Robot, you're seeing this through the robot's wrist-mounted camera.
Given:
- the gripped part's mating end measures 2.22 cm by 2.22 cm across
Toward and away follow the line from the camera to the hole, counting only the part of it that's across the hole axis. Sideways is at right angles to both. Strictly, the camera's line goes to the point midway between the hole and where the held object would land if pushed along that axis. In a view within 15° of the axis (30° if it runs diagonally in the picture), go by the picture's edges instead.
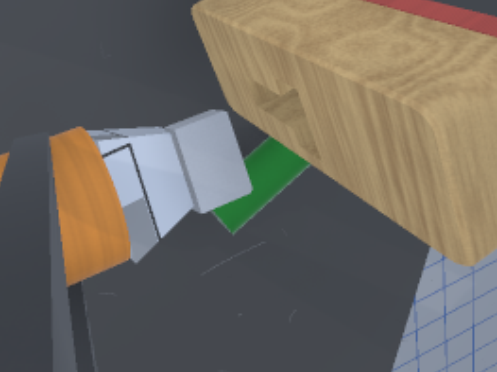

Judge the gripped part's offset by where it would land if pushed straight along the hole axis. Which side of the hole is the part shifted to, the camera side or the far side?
The far side, 3 mm.
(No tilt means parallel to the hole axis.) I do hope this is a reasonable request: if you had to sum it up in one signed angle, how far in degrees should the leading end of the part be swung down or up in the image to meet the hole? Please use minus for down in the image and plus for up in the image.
+9.3°
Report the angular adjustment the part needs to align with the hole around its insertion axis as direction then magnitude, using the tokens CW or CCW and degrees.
CW 20.7
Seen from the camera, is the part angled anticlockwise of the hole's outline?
Yes
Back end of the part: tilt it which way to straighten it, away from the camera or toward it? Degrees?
Away from the camera, 11.0°
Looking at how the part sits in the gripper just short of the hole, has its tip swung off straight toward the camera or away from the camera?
Its tip has swung 11.0° away from the camera.
